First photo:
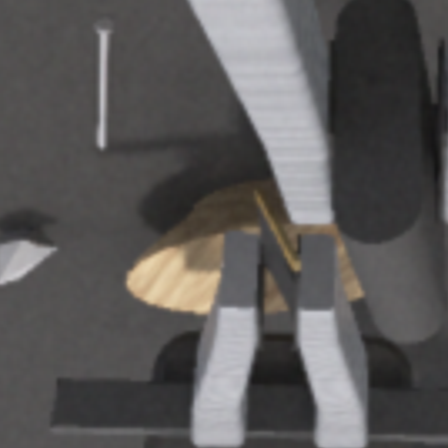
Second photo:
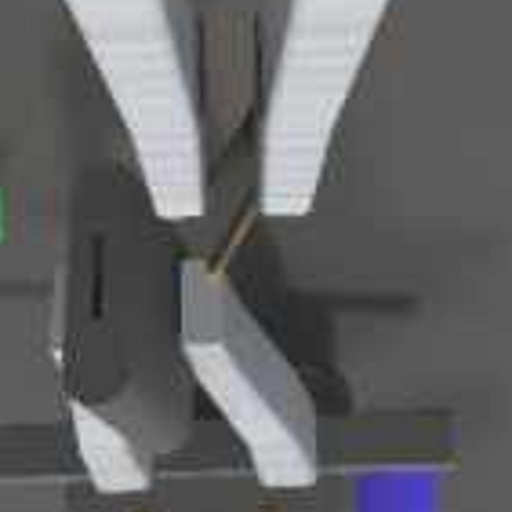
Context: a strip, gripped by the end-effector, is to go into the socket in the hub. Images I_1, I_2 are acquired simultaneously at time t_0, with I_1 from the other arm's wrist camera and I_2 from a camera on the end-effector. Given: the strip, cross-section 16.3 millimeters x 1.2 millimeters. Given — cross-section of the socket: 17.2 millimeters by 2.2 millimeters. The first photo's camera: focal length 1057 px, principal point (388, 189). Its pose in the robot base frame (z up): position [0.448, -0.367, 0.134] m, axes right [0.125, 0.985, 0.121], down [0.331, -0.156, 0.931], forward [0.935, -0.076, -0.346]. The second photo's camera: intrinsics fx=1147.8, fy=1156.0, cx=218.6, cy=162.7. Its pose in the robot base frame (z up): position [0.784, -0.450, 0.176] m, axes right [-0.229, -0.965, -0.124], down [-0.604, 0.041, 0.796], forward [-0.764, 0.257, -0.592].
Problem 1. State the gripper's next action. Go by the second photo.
Tilt the strip's rear end 13° to the left and 4° toward the bottom of the picture, pivoting on its tip. Turn it 27° anticlockwise, as seen from its rear end. Shift the strip 24.8 mm to the left and 1.7 mm toward the bottom of the picture. Then push it straight in.
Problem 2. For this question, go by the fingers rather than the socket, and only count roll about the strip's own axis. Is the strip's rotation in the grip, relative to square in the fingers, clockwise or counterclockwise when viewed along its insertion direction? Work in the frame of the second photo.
Clockwise
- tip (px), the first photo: (277, 224)
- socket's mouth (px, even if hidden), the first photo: (412, 217)
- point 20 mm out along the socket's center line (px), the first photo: (425, 266)
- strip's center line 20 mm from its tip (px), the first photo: (278, 266)
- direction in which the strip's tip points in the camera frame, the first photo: [0.09, -0.45, -0.89]
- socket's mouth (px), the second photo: (96, 271)
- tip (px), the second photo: (233, 244)
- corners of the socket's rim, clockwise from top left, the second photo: (93, 226), (104, 225), (100, 317), (88, 319)
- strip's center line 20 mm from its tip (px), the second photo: (231, 184)
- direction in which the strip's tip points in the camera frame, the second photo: [0.02, 0.52, 0.86]
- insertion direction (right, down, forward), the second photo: [0.25, 0.44, 0.86]
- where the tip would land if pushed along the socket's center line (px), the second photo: (235, 248)
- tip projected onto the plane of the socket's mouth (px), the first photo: (275, 220)
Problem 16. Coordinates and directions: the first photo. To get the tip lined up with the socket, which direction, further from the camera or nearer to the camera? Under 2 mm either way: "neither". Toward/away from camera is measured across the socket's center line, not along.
nearer
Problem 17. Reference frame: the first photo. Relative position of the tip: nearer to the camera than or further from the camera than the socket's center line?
further
